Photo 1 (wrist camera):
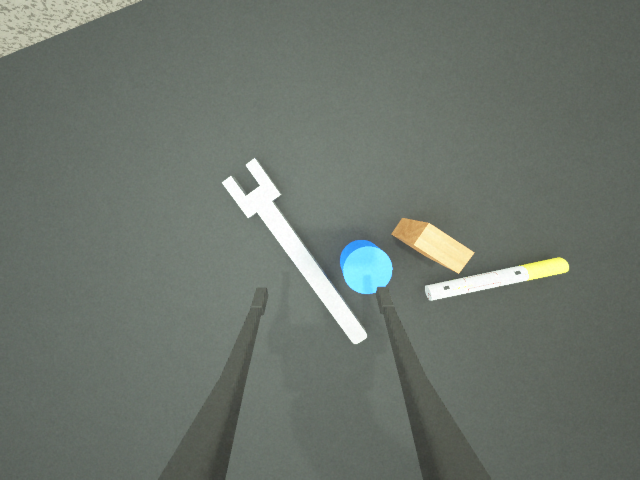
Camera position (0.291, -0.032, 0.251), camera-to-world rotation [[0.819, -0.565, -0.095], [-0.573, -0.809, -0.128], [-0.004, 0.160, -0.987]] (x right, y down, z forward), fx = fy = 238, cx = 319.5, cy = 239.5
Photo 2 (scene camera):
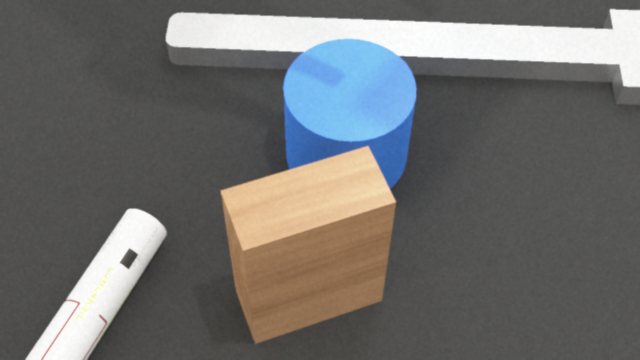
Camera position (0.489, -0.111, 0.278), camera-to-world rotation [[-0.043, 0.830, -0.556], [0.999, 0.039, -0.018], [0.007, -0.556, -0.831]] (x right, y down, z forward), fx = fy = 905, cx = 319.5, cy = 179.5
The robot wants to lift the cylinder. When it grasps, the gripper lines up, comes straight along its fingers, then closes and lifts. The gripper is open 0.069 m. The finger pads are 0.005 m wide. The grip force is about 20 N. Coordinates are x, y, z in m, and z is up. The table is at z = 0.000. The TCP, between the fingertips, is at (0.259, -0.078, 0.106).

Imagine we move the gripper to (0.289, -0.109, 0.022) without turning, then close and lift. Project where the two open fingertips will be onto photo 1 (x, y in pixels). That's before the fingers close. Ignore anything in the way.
(329, 267) and (398, 267)

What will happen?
It's held firmly, and lifts cleanly.
